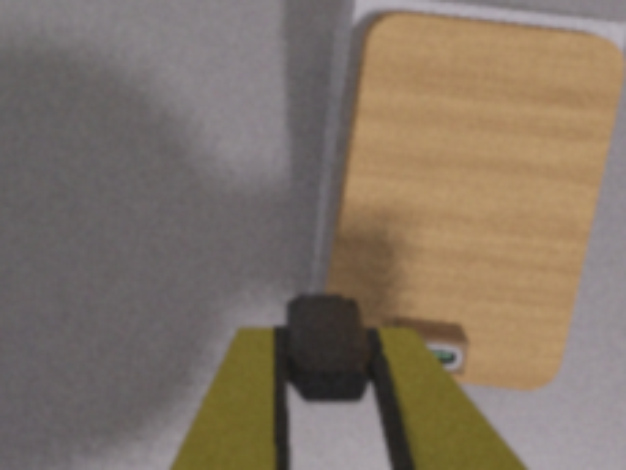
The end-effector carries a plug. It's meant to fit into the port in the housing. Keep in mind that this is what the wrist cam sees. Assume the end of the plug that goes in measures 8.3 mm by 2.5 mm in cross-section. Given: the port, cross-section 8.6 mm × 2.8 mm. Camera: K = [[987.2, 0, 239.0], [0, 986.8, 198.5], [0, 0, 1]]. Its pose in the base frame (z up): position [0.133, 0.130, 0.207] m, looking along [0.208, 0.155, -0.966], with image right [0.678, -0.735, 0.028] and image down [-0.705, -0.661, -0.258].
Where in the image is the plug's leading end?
x=319, y=299
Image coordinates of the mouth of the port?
x=433, y=356
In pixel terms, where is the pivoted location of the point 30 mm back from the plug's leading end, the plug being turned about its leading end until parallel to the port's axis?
x=329, y=378
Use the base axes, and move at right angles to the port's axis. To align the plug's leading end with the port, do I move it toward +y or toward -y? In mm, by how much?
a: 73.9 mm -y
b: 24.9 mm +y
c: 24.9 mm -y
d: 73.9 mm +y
c
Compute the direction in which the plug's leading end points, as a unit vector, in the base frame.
[0.40, 0.30, -0.86]
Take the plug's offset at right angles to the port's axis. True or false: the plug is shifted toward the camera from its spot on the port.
True
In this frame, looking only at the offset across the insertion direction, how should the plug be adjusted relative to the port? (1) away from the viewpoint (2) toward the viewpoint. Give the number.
1
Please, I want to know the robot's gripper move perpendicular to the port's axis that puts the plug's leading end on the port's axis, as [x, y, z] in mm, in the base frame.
[5.1, -24.9, -6.3]
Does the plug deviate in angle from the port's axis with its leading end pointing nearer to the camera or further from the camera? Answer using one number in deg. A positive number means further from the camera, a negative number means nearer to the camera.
0
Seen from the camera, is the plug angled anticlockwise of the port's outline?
Yes
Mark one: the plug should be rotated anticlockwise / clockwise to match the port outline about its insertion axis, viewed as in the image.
clockwise
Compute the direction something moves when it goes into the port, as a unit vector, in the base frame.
[0.41, 0.30, -0.86]
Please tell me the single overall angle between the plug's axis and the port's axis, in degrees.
0°
